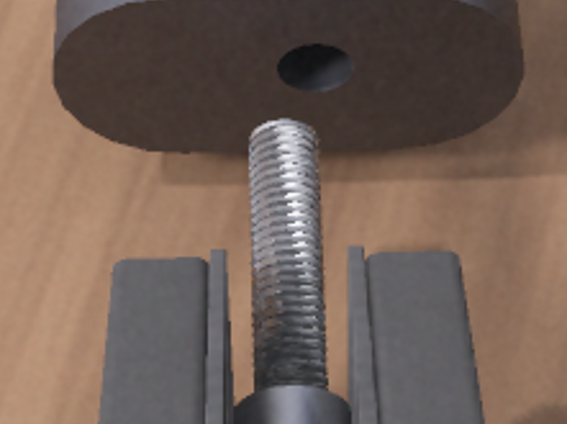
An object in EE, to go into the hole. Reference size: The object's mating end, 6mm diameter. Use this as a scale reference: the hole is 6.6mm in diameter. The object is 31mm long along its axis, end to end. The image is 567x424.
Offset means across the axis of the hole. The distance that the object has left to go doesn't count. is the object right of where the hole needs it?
no
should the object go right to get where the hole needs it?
yes
